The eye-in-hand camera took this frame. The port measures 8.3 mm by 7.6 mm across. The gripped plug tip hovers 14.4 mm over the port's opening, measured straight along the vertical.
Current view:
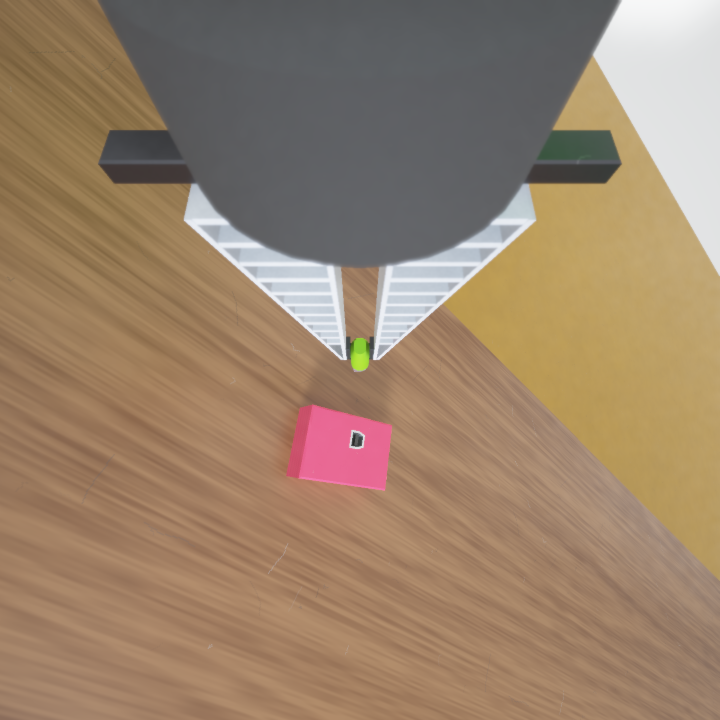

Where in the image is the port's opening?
(357,440)
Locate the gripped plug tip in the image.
(359,365)
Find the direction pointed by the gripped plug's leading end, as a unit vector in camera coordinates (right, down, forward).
[0.00, 0.34, 0.94]
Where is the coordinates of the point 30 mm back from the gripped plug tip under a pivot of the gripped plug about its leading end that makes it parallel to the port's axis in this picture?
(390,354)
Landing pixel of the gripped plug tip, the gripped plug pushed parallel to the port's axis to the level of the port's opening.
(347,370)
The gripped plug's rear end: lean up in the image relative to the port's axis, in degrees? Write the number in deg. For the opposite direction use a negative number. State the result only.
12
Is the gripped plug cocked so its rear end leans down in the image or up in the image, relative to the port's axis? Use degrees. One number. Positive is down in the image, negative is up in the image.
-12
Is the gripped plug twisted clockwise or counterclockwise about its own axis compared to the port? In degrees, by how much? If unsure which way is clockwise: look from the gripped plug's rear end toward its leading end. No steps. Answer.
Counterclockwise, 8 degrees
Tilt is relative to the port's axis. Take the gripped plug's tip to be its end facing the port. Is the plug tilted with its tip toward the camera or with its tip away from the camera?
It's tilted 31° with its tip away from the camera.
